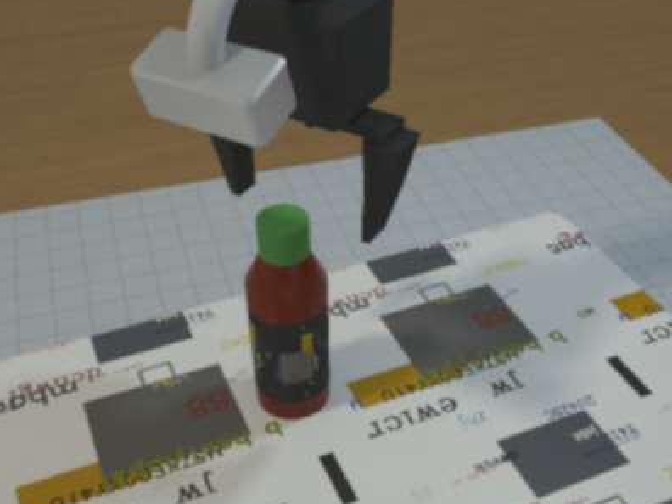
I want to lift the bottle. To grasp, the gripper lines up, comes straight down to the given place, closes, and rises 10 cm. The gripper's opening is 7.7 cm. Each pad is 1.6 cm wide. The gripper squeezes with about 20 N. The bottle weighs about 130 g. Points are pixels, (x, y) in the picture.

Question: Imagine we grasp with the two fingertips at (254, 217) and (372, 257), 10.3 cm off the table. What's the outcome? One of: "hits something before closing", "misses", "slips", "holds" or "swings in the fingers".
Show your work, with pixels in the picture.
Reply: Way in: clear.
Between the pads: nothing. They close 0.2 cm to the side of it.
Answer: misses
